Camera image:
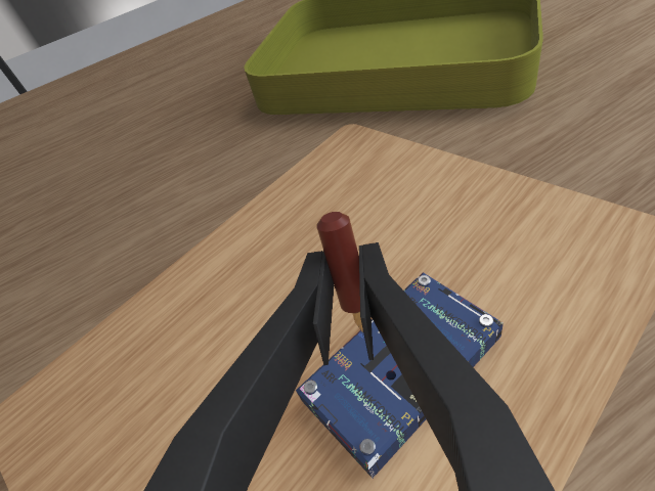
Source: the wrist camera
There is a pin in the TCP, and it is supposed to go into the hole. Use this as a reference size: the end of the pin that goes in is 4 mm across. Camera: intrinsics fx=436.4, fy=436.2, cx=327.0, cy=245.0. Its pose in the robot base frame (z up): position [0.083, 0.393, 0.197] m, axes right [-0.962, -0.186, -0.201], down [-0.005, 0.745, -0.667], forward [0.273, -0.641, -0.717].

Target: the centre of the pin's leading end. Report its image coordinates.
(363, 332)
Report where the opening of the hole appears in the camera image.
(390, 375)
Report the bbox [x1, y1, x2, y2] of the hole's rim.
[385, 370, 396, 380]
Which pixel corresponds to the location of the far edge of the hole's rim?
(389, 370)
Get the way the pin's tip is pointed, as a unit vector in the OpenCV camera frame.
[0.24, 0.83, 0.51]
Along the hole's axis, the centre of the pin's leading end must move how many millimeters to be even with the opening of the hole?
41.2 mm
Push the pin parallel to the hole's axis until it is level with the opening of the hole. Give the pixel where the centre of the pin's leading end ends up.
(376, 381)
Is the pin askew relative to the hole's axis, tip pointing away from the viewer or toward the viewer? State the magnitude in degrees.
15.4 degrees toward
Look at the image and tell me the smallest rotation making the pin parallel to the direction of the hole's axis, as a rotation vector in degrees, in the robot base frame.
[-14, -6, 0]
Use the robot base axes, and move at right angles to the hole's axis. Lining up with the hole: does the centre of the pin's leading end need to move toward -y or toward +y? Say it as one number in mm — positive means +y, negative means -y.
-3.4
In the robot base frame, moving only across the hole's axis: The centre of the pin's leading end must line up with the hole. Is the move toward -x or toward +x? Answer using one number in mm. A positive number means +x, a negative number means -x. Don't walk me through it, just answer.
-6.0
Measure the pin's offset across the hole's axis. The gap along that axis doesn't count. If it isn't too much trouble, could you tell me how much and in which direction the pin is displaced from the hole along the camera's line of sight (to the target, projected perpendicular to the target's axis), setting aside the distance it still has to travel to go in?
1.3 mm toward the camera
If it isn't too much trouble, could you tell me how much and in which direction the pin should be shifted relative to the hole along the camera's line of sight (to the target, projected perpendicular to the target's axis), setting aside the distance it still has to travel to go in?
1.3 mm away from the camera
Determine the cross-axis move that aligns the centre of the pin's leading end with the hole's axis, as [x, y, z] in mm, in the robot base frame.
[-6.0, -3.4, 0.0]
